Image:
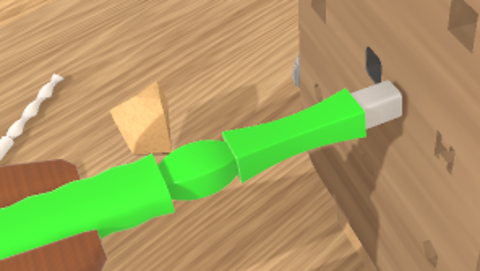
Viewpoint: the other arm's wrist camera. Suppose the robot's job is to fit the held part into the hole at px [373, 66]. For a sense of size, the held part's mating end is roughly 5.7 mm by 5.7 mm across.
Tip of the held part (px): (395, 97)
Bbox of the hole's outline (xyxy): [365, 44, 381, 88]
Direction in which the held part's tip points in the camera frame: [0.90, -0.33, 0.27]
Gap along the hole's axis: 1 mm
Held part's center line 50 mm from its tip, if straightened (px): (126, 175)
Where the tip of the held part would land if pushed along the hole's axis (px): (402, 95)
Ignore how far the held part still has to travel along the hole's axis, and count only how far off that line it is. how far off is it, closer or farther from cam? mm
closer, 10 mm
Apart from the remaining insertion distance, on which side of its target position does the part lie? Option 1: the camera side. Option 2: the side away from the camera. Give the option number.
1
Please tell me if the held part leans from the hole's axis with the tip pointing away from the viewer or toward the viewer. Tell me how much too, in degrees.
Toward, 1.7 degrees
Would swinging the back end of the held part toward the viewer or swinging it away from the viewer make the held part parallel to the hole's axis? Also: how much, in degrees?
Toward, 1.7 degrees
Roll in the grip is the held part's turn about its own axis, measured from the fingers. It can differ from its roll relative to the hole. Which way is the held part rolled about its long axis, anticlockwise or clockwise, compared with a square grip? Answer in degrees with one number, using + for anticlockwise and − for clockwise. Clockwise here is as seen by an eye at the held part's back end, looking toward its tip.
2.4
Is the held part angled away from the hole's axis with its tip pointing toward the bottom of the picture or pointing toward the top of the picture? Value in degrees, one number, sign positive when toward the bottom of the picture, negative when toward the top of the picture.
-3.8
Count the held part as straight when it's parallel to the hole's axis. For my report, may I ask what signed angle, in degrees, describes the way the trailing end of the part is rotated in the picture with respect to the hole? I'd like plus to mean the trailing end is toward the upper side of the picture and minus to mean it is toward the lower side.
-3.8°
